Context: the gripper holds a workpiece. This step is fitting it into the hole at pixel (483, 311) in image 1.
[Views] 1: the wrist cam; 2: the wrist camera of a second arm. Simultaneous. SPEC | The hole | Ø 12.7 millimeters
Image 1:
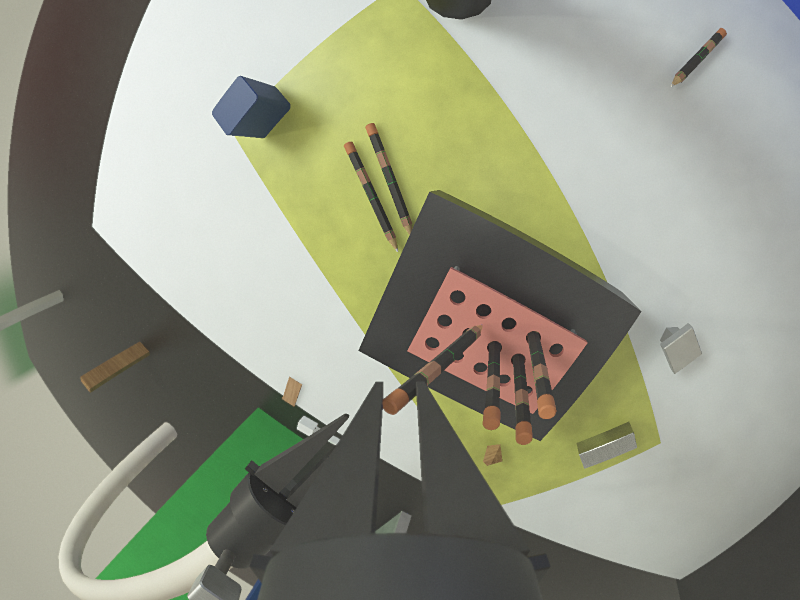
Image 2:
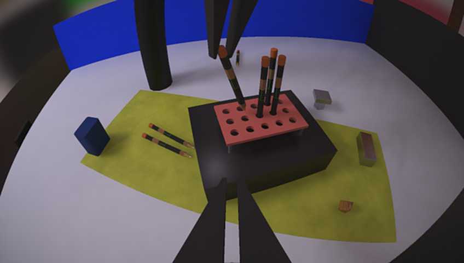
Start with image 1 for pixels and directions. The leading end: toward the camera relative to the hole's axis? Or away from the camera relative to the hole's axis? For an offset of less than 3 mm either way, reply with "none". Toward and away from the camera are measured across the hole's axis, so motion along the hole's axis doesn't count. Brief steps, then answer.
Image 1: leading end at (482, 325), hole at (483, 311)
Image 2: leading end at (245, 111), hole at (240, 108)
Let g be the gap along the axis, d the offset away from image 1's camera, and s the offset to the right in image 1
s ≈ 0.1 mm
In image 1 it looks 10.9 mm out along the axis: 0.36 g + 0.93 d = 10.9
In image 2 it looks -3.9 mm out along the axis: 0.76 g - 0.47 d + 0.44 s = -3.9
Solving: g = 1.7 mm, d = 11.1 mm
Final answer: Away
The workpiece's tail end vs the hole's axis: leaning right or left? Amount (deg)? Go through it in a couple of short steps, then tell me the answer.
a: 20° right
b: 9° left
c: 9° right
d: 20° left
Leading end at (482, 325)
50 mm back along its center line: (454, 350)
If it were straight, that would be at (479, 354)
The difference has a component of 25.2 px left
At about 1.46 px/mm, that's 25.2 / 1.46 = 17.3 mm
Its tail end leans asin(17.3 / 50) = 20° that way, so its leading end points right
Final answer: d
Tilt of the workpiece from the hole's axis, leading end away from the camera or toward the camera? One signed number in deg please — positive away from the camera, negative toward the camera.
0
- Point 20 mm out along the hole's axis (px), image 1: (482, 321)
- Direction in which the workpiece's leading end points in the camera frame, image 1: [0.57, -0.28, 0.77]
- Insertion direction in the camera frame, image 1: [0.26, -0.33, 0.91]
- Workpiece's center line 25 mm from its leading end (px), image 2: (241, 101)
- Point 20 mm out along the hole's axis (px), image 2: (240, 98)
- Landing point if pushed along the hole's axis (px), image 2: (245, 112)
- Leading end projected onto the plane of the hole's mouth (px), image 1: (482, 324)
